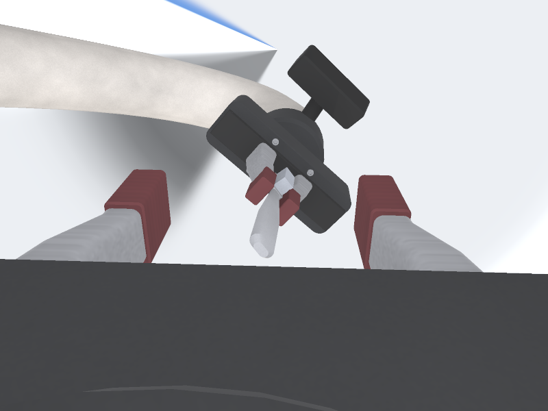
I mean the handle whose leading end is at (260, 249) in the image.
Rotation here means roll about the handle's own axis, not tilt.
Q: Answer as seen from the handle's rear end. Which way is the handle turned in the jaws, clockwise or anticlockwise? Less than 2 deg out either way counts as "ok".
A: anticlockwise
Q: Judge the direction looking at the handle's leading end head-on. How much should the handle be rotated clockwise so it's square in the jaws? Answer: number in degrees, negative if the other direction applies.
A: -12
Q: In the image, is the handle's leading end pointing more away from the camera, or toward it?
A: toward
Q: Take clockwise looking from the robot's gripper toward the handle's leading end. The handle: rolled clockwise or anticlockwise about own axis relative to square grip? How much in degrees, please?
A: 12 deg anticlockwise
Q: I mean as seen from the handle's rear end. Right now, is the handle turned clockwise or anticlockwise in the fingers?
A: anticlockwise
